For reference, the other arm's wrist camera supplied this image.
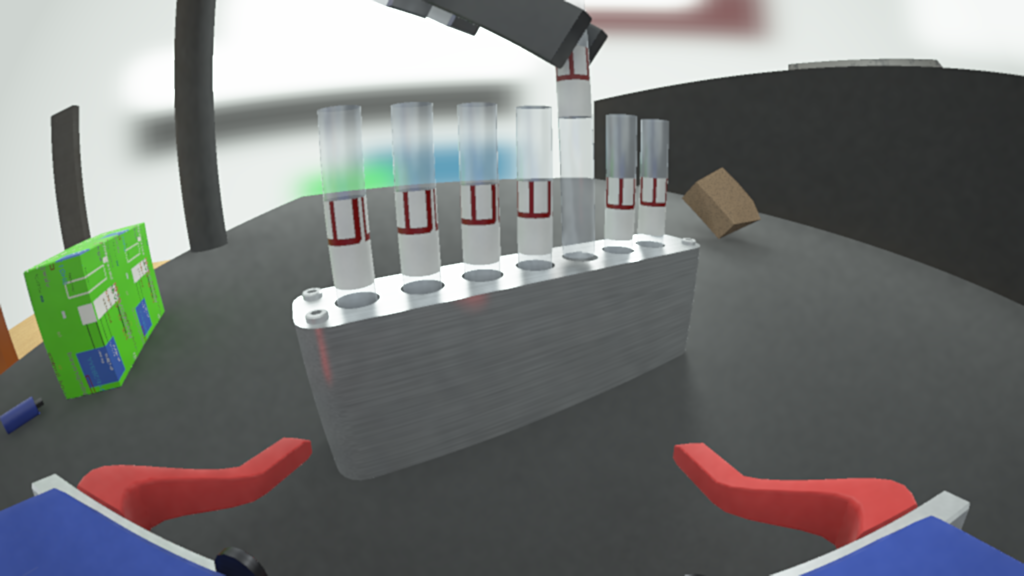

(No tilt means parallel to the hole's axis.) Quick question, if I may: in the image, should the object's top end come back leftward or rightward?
It should come back 2° rightward.
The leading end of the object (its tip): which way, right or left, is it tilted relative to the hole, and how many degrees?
Right, 2°
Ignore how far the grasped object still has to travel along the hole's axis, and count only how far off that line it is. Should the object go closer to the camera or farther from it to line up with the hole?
Farther
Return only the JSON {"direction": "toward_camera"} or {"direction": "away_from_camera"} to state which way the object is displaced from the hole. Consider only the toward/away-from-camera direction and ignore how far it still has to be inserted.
{"direction": "toward_camera"}
